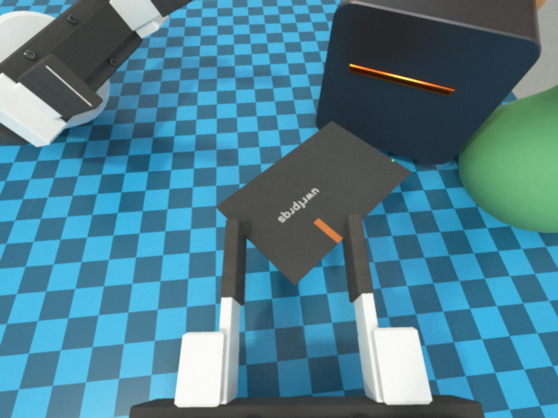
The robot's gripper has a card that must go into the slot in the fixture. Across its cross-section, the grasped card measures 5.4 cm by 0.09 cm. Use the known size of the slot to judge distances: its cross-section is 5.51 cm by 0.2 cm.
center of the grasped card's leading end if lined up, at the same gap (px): (387, 125)
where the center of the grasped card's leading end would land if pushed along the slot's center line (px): (381, 102)
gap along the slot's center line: 35.8 mm
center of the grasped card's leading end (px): (369, 145)
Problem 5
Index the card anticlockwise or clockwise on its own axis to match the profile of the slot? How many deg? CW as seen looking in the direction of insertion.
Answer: 4 degrees clockwise
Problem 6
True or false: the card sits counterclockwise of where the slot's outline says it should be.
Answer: True.
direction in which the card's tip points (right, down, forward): [0.72, -0.59, 0.36]
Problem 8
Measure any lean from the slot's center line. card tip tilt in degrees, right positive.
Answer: 26
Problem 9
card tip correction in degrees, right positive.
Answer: -26
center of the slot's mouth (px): (399, 81)
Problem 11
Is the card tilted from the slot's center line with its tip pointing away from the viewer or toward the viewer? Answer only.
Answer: away
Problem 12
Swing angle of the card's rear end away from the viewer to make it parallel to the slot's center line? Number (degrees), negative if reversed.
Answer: 4
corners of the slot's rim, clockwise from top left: (352, 67), (450, 91), (448, 94), (351, 71)
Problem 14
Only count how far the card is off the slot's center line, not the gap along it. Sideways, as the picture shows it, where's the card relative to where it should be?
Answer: Too far left
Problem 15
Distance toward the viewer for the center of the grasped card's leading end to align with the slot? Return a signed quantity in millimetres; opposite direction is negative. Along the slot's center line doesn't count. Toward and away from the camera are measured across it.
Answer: 15.9
